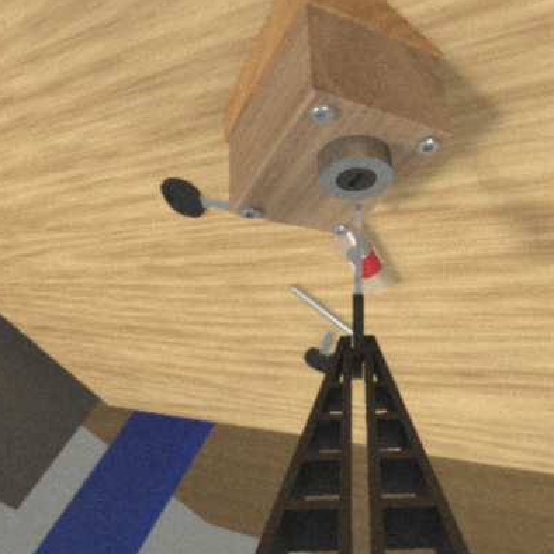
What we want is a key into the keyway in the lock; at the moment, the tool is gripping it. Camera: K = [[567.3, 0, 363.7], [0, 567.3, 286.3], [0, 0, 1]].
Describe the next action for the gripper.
Tilt the key's rear end 6 degrees to the right and 8 degrees nearer to the camera, pivoting on its tip. Twist it 30 degrees clockwise, as seen from its rear end. Shift the key 0.7 mm further from the camera. Then slide it straight in.
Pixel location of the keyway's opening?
(356, 179)
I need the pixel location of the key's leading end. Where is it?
(358, 204)
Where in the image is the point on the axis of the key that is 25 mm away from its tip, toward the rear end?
(358, 287)
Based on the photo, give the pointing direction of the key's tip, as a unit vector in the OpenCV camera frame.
[0.00, -0.97, 0.25]
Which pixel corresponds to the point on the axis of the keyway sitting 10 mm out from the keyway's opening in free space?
(359, 208)
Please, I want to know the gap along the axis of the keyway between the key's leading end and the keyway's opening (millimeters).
9.1
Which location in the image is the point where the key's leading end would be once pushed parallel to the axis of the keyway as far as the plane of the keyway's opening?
(355, 178)
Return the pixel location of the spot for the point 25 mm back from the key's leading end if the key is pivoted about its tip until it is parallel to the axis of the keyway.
(367, 283)
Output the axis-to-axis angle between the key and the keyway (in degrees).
10
